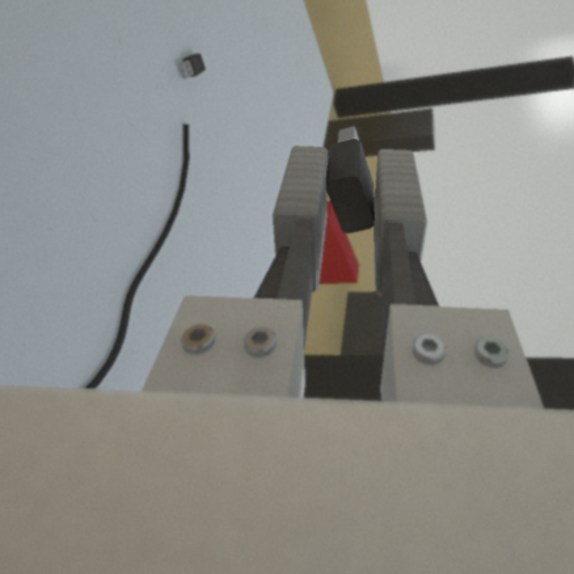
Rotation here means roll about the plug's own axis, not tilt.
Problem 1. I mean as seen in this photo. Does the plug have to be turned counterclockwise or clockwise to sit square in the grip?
clockwise
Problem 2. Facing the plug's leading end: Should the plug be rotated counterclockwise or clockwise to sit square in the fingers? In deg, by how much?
counterclockwise, 18.7°
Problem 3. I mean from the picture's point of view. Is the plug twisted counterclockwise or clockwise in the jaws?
counterclockwise
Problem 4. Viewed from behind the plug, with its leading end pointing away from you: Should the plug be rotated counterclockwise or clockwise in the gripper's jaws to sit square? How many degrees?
clockwise, 18.7°
